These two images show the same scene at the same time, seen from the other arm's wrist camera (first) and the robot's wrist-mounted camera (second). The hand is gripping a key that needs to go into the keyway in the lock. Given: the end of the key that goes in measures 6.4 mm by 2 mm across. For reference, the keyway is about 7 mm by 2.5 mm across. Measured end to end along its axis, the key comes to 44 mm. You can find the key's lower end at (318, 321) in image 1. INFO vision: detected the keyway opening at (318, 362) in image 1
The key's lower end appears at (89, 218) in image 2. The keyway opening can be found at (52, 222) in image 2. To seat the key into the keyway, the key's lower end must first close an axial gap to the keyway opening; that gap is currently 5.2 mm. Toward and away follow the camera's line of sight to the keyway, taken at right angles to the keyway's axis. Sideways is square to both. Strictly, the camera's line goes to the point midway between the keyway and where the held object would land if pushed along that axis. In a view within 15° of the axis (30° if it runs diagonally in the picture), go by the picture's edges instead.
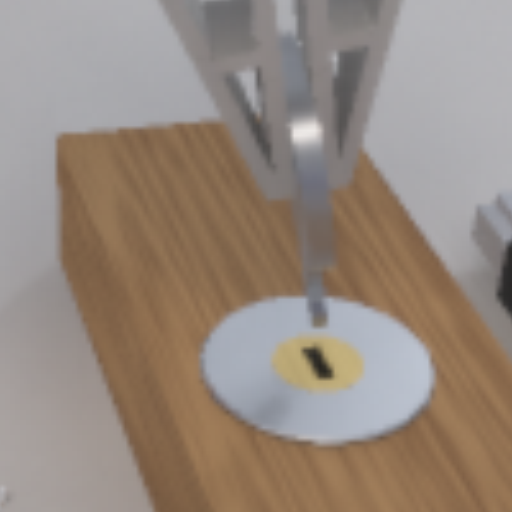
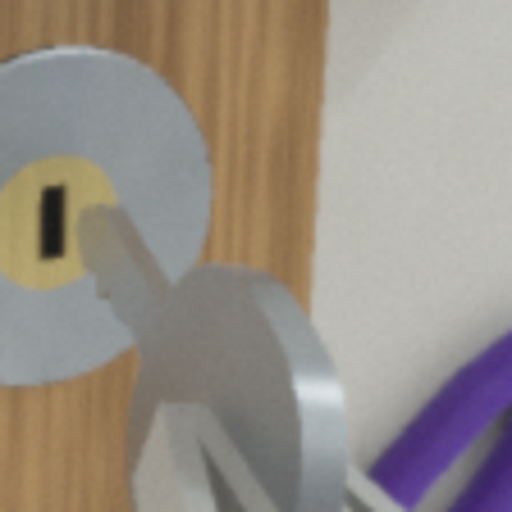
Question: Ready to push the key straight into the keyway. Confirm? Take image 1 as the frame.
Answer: Not yet. Tilt the key's tail end 8° to the right and 17° further from the camera, pivoting on its tip. Twist it 8° anticlockwise, as seen from its tail end. Shift the key 0.7 mm to the right and 2.1 mm nearer to the camera. Then push it straight in.
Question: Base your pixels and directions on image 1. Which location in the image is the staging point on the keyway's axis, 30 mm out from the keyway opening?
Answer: (341, 165)
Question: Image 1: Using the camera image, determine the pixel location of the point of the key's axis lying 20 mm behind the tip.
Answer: (307, 219)
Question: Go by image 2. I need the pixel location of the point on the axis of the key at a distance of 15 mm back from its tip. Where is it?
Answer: (149, 321)
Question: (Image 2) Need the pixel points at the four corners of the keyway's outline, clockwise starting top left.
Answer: (40, 187), (66, 183), (64, 257), (38, 261)
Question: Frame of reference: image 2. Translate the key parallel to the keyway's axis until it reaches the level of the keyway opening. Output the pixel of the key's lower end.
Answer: (55, 199)
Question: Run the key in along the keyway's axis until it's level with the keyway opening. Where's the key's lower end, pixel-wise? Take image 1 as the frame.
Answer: (314, 353)
